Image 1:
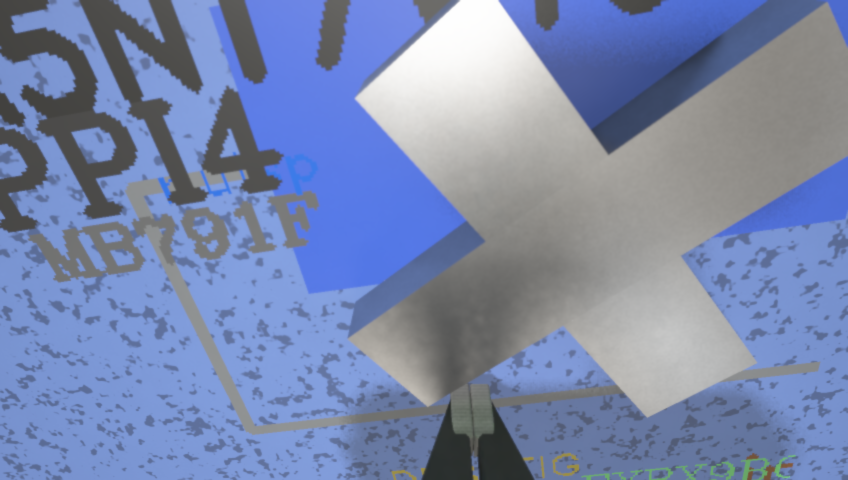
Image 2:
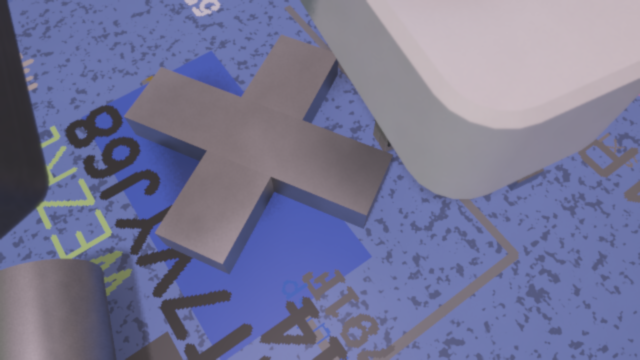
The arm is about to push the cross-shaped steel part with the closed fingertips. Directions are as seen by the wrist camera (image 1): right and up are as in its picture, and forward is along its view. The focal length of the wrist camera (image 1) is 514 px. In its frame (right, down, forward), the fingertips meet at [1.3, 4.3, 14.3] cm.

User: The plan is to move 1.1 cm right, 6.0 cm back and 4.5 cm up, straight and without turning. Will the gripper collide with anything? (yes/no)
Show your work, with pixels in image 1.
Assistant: Path of the gripper's tip: [469, 393] to [567, 225]
Height above the table: 0.6 cm to 3.6 cm
After 0.6 cm, a finger hits the cross-shaped steel part at [441, 429].
Answer: yes
